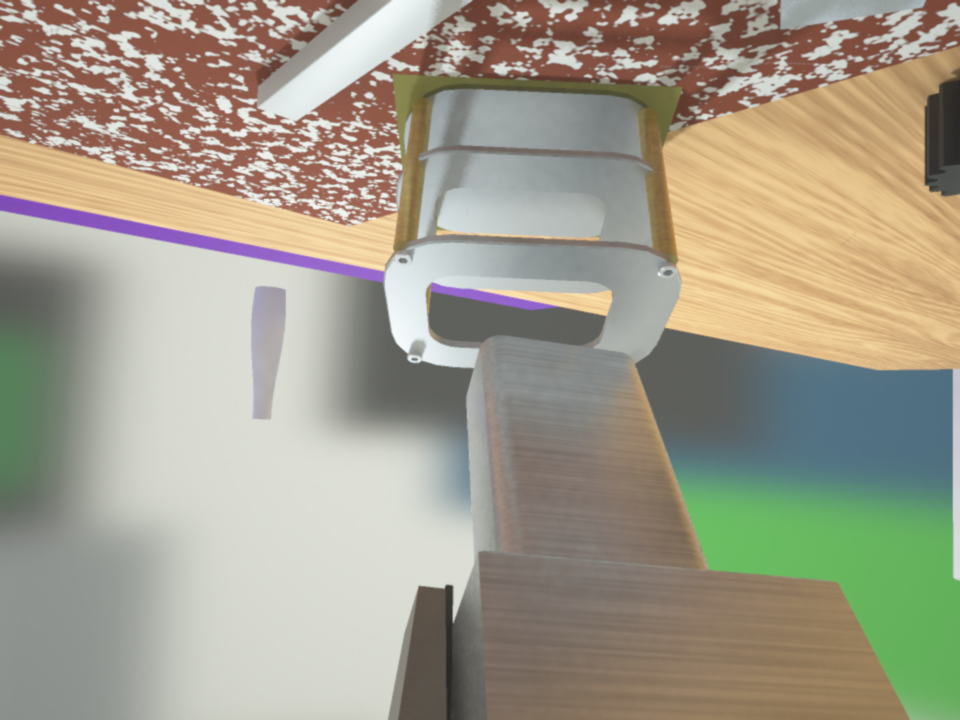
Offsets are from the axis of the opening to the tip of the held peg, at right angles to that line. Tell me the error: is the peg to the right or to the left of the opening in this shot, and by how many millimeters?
To the right, 7.7 millimeters

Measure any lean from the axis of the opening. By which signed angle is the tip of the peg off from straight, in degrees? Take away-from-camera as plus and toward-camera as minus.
+20°

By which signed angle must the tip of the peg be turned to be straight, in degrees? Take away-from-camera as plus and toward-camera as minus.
-20°

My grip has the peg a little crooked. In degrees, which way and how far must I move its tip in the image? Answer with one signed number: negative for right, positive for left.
-6°

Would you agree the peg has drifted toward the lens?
No

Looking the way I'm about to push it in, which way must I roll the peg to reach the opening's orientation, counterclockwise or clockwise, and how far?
Counterclockwise, 11°.
